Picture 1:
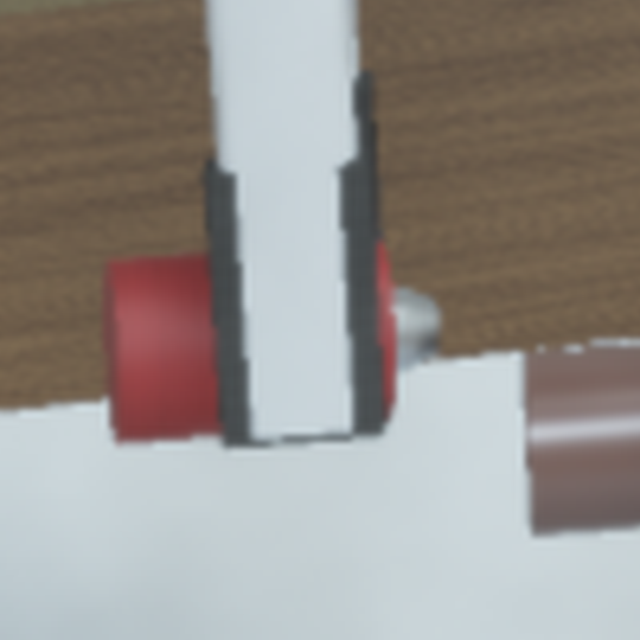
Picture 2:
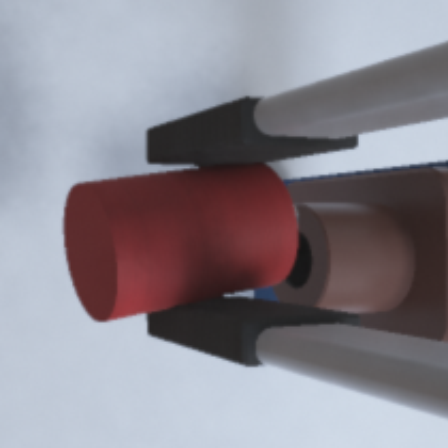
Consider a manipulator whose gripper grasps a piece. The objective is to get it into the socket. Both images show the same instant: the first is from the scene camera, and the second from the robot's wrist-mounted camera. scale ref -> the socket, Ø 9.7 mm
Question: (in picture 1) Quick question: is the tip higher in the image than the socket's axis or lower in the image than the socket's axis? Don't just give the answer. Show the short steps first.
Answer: Tip at (435, 327), socket at (525, 445)
Gap along the axis ≈ 9.0 mm
Pushed straight in, it lands at (518, 321)
Its miss has a component of 124.3 px toward the top of the picture
Scale that way ≈ 9.18 px/mm
Offset = 124.3 / 9.18 = 13.5 mm
Answer: Higher
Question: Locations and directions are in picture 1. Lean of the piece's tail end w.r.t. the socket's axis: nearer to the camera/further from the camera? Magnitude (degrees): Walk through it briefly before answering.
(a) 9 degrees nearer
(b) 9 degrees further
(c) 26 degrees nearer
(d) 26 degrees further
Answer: If it were straight, the piece would be seen about 91° from end-on
It's seen about 82° from end-on
Its tail end leans 91 - 82 = 9° nearer to the camera, so its tip points further from the camera
Answer: a
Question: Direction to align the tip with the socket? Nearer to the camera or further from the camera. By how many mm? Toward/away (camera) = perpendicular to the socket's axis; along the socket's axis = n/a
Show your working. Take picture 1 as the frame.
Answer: Picture 1: tip at (435, 327), socket at (525, 445)
Picture 2: tip at (287, 218), socket at (295, 259)
Let g be the gap along the axis, d the offset away from picture 1's camera, and s the offset downward in picture 1
s ≈ -13.5 mm
In picture 1 it looks 9.0 mm out along the axis: 1.0 g = 9.0
In picture 2 it looks -6.7 mm across the axis (down is positive): -0.95 d + 0.32 s = -6.7
Solving: g = 9.0 mm, d = 2.5 mm
Answer: Nearer, 2.5 mm
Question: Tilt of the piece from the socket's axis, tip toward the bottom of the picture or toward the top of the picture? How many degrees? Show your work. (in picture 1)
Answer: Tip at (435, 327)
30 mm back along its center line: (154, 349)
If it were straight, that would be at (154, 348)
The difference has a component of 1.4 px toward the bottom of the picture
At about 9.3 px/mm, that's 1.4 / 9.3 = 0.2 mm
Its tail end leans asin(0.2 / 30) = 0° that way
Answer: 0 degrees
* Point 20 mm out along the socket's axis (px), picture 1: (338, 460)
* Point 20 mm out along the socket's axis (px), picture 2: (194, 261)
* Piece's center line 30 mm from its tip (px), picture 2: (117, 247)
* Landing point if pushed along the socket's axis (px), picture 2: (334, 218)
